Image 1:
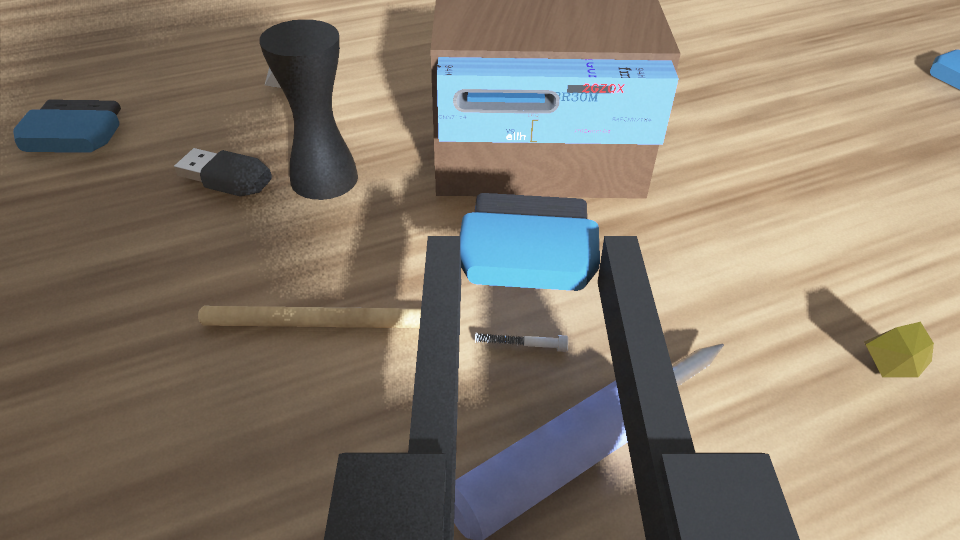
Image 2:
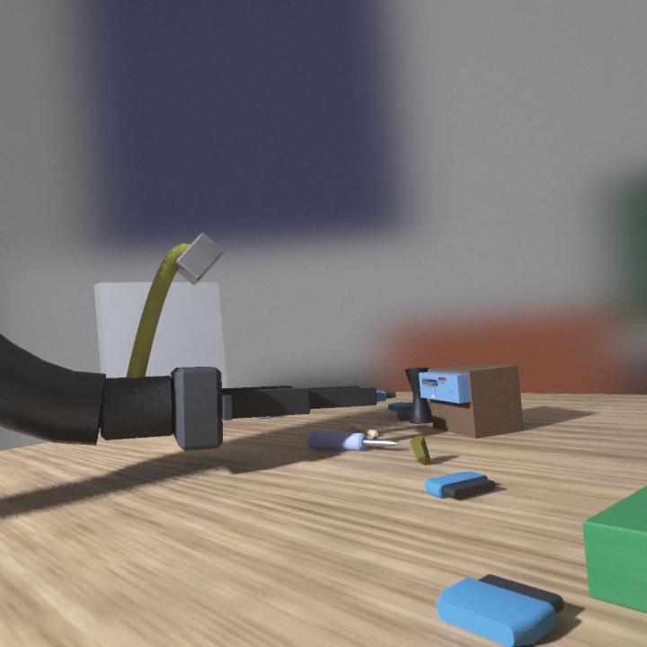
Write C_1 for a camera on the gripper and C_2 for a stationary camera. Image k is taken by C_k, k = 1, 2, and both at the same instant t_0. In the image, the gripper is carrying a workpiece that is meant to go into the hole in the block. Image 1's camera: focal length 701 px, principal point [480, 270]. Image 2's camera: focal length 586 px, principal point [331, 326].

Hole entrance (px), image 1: [506, 101]
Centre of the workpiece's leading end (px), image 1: [531, 202]
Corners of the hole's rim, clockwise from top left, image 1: [456, 91], [556, 93], [554, 110], [456, 109]
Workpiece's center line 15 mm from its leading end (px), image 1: [528, 241]
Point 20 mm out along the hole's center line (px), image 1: [508, 139]
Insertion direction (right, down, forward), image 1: [0.00, -0.71, 0.71]
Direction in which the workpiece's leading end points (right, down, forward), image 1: [0.09, -0.71, 0.69]
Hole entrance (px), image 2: [429, 382]
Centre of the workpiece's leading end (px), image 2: [390, 393]
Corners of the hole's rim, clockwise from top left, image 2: [421, 378], [437, 380], [437, 386], [422, 385]
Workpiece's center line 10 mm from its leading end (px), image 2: [379, 395]
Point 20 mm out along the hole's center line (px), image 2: [409, 385]
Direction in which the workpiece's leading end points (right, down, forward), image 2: [0.97, -0.10, 0.22]
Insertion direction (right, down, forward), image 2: [0.95, -0.08, 0.31]
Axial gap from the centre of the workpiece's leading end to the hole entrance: 4.17 cm
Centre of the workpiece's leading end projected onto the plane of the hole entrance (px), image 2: [433, 388]
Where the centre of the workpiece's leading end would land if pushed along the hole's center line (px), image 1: [524, 115]

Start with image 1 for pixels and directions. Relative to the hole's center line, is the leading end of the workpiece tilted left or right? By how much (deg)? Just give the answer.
5° right

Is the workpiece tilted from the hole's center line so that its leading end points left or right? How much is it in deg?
5° right

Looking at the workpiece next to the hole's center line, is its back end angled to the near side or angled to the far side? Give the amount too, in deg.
0°

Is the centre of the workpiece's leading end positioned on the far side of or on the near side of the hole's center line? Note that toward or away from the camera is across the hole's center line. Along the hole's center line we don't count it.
Far side

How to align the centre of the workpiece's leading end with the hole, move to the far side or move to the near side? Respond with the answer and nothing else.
Near side

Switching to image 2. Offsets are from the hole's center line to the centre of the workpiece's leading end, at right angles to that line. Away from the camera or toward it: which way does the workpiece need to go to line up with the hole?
away

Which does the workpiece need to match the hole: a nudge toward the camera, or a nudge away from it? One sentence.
It needs a nudge away from the camera.
